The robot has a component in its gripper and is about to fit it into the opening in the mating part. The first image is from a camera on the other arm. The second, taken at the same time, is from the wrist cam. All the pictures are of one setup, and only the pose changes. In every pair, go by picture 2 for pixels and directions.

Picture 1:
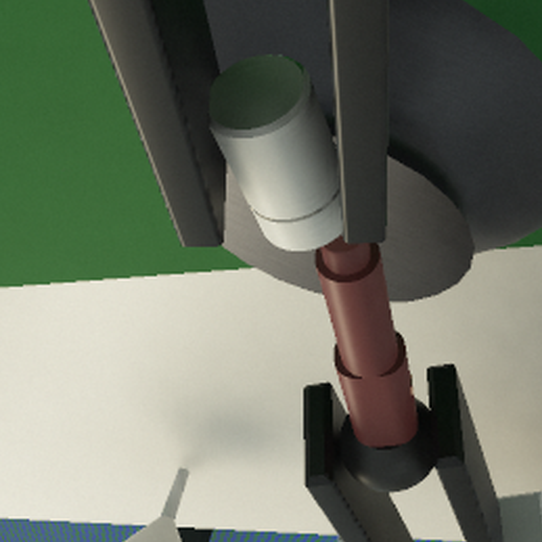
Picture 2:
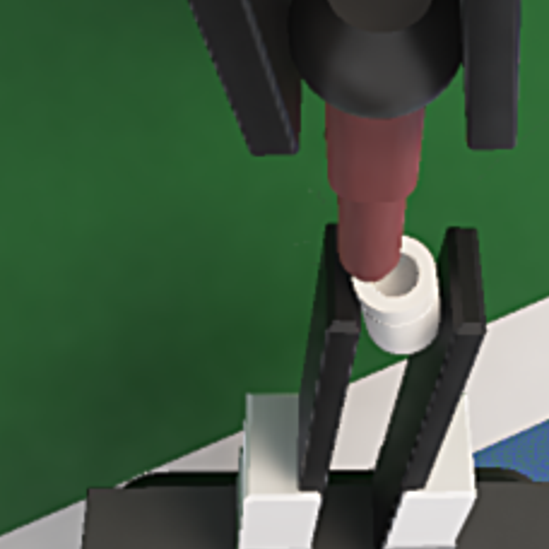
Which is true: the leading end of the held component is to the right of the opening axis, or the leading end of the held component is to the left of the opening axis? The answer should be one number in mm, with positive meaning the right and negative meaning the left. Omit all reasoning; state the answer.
-3.6
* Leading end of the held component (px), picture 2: x=369, y=263
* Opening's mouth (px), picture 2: x=394, y=273
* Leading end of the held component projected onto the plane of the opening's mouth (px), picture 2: x=372, y=276

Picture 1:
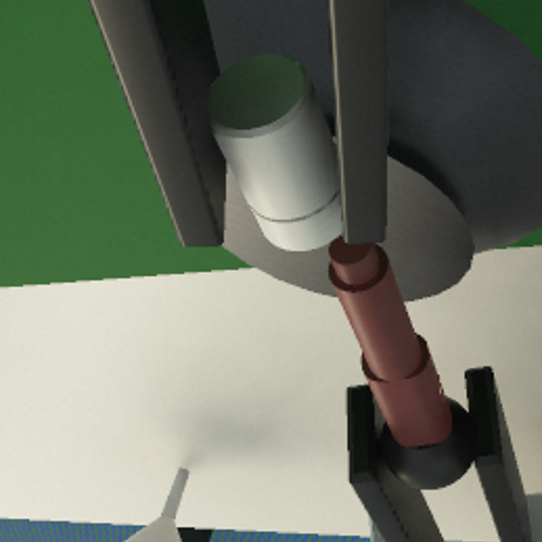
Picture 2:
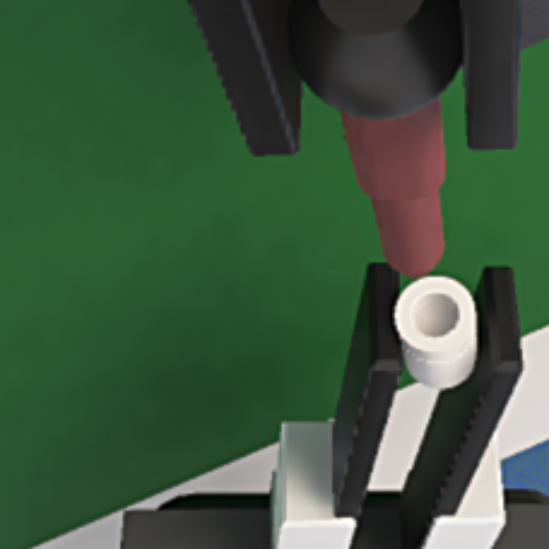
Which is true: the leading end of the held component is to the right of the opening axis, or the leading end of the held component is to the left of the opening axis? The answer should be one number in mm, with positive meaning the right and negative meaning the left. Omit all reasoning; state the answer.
-1.9
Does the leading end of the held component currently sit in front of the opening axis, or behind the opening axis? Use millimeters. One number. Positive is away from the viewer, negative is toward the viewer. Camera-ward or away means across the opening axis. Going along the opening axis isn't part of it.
4.7
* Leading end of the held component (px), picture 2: x=415, y=258
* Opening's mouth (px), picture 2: x=435, y=313
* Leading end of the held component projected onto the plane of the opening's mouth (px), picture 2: x=420, y=290
